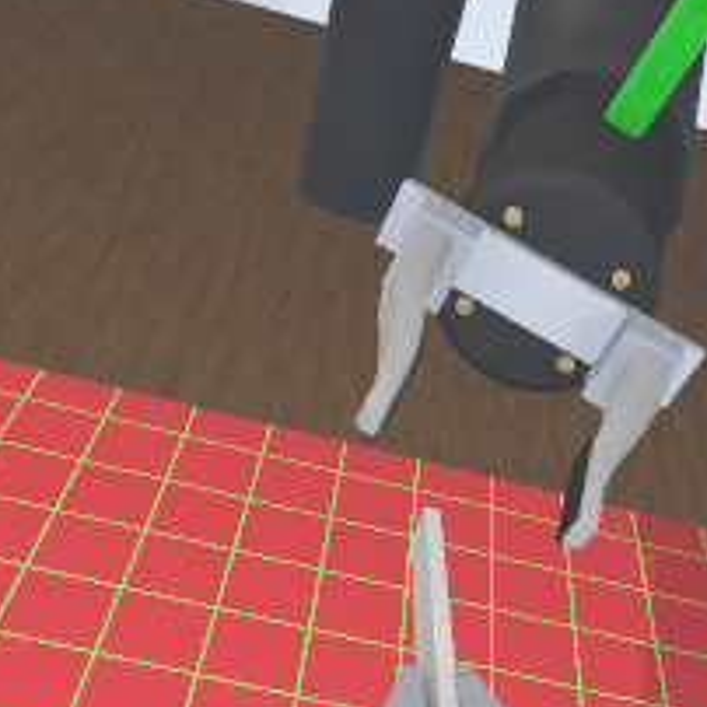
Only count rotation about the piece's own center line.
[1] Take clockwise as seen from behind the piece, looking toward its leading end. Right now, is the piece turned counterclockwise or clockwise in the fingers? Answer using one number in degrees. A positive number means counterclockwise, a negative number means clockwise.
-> -20
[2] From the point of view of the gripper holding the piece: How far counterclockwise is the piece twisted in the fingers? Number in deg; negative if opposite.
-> -20
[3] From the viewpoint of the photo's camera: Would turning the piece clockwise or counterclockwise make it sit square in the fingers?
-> Counterclockwise
